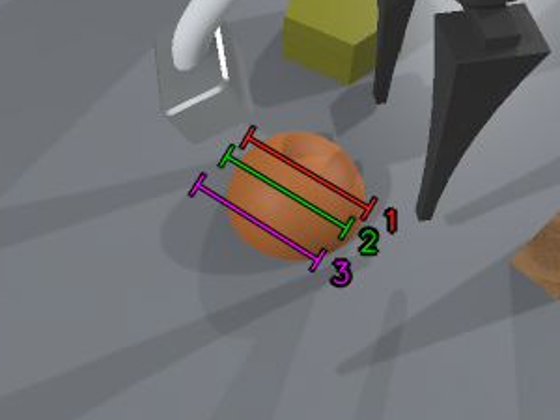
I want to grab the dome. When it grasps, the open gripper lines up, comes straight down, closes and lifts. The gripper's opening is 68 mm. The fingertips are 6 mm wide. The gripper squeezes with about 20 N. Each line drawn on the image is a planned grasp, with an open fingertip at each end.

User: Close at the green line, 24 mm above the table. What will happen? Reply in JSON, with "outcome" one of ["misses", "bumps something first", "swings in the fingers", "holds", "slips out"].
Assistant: {"outcome": "slips out"}
